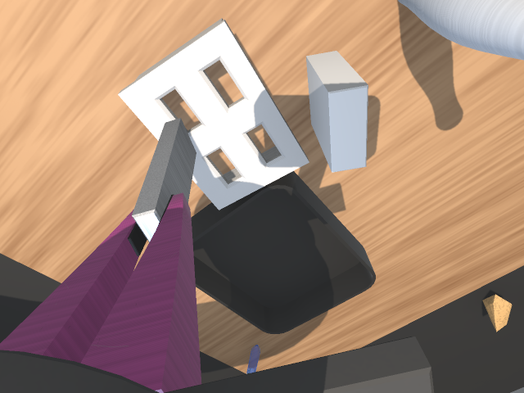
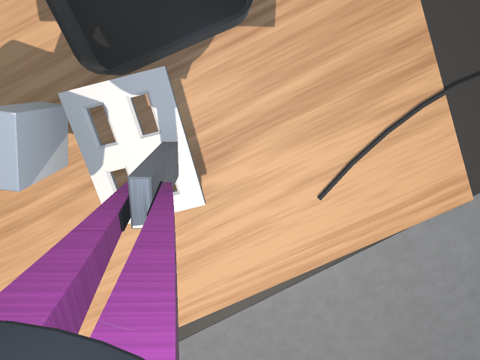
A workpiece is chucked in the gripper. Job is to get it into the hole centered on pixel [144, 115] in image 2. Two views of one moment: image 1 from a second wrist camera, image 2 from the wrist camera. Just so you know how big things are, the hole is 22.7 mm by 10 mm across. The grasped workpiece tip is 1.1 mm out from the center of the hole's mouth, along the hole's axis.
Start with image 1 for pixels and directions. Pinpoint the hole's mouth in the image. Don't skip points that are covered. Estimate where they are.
(224, 168)
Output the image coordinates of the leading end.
(181, 137)
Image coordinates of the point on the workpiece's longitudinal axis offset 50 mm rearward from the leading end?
(167, 191)
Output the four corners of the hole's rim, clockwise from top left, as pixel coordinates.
(205, 158), (220, 149), (242, 178), (228, 185)
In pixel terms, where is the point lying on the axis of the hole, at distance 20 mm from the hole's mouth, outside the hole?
(223, 188)
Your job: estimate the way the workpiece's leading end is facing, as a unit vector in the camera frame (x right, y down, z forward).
[-0.07, -0.59, 0.81]
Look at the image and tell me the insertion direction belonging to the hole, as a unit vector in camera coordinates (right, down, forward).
[-0.07, -0.59, 0.81]
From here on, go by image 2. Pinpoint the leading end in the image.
(171, 158)
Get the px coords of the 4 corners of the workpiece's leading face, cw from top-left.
(164, 142), (176, 142), (177, 174), (165, 174)
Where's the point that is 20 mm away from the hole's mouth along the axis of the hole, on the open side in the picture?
(135, 118)
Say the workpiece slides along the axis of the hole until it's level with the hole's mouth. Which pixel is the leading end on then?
(171, 158)
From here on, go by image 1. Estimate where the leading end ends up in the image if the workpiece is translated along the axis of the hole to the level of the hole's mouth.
(181, 136)
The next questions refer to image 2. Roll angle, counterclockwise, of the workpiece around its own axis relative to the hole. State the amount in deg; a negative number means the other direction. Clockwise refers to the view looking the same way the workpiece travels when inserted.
-15.0
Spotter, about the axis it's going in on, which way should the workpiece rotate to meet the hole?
Counterclockwise
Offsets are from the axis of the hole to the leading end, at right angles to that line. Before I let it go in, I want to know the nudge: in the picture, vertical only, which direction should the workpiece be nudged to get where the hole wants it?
Up
